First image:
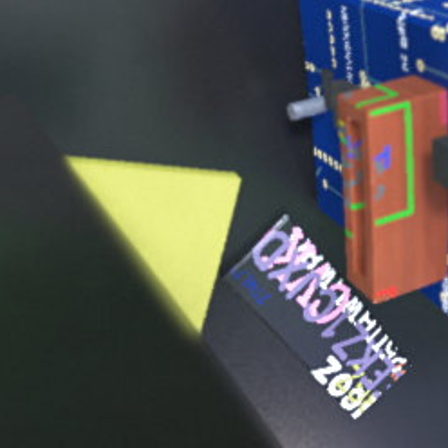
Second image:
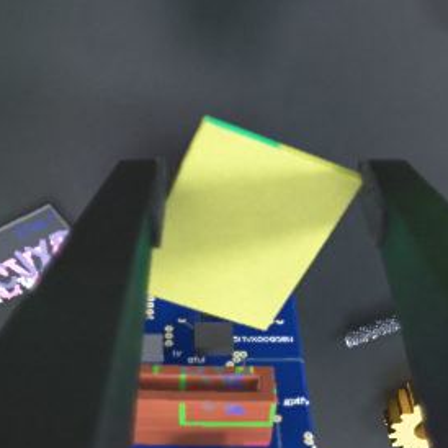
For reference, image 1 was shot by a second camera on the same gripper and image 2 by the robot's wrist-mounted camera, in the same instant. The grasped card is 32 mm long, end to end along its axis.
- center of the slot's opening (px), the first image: [357, 202]
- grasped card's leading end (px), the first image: [217, 258]
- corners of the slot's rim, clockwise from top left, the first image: [347, 118], [358, 125], [364, 280], [354, 271]
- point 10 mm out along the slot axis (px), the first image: [298, 220]
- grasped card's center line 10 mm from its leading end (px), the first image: [149, 254]
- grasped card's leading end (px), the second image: [196, 305]
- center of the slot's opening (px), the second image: [191, 383]
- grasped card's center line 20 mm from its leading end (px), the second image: [249, 213]
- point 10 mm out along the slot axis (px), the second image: [193, 347]
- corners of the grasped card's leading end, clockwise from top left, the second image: [125, 278], [264, 321], [265, 330], [124, 287]
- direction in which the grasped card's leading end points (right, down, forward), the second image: [-0.40, 0.79, 0.47]
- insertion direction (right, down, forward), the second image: [-0.05, 0.85, 0.52]
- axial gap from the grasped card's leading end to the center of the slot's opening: 24.4 mm
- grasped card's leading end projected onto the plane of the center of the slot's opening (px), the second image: [192, 400]
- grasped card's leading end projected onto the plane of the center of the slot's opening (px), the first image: [371, 211]
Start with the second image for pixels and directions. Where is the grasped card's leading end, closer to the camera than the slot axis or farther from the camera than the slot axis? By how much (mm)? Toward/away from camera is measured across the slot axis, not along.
4.1 mm closer
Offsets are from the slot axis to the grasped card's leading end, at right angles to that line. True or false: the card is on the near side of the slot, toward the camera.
True
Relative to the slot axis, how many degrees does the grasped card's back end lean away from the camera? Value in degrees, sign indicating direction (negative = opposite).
+1
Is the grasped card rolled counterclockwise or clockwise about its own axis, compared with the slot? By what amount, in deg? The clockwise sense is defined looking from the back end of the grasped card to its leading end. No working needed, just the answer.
2° clockwise
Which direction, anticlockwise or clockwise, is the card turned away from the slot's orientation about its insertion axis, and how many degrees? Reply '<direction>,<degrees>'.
clockwise,2
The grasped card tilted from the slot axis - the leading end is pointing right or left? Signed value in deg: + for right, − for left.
-20
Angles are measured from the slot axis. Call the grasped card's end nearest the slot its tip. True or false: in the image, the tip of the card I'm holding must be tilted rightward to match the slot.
True
